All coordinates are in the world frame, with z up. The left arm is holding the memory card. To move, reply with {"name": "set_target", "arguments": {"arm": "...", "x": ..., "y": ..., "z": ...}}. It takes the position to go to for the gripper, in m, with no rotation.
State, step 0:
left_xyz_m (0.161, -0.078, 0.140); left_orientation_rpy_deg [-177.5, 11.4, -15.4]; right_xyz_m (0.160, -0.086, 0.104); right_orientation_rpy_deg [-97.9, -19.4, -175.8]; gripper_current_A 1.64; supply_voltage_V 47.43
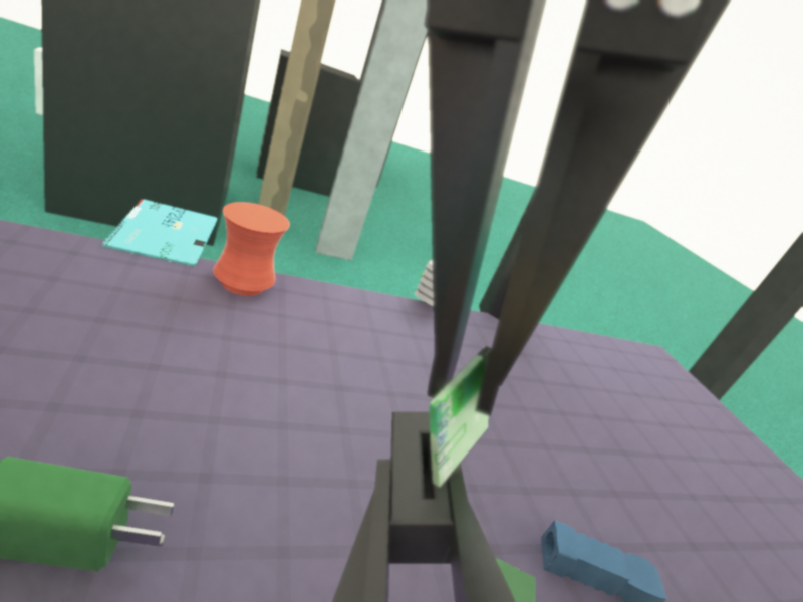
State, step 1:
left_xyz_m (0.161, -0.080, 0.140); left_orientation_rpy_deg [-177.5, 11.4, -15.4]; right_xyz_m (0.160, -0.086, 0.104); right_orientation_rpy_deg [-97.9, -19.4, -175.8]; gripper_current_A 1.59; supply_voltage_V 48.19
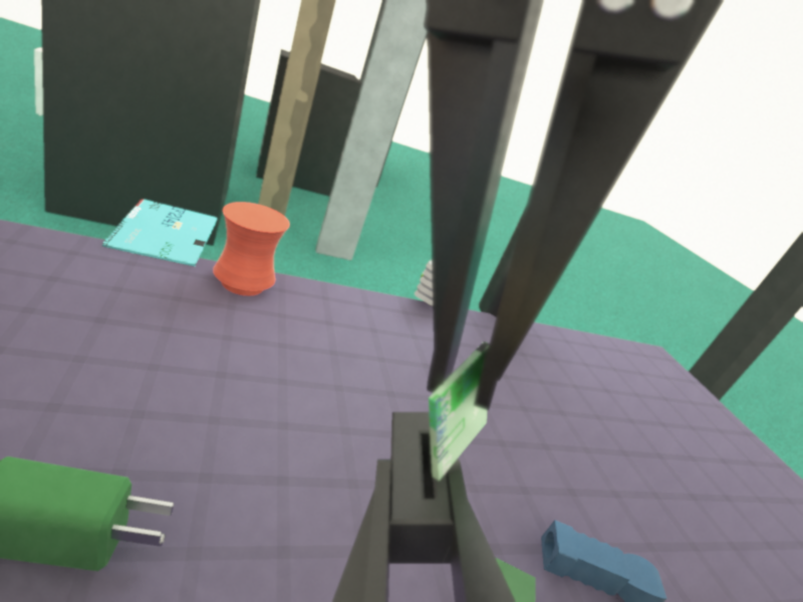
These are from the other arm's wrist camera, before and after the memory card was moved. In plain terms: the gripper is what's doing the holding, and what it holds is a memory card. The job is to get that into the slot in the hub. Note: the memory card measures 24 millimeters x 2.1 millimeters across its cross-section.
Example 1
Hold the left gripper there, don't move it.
{"name": "set_target", "arguments": {"arm": "left", "x": 0.161, "y": -0.080, "z": 0.140}}

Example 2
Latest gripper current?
1.59 A
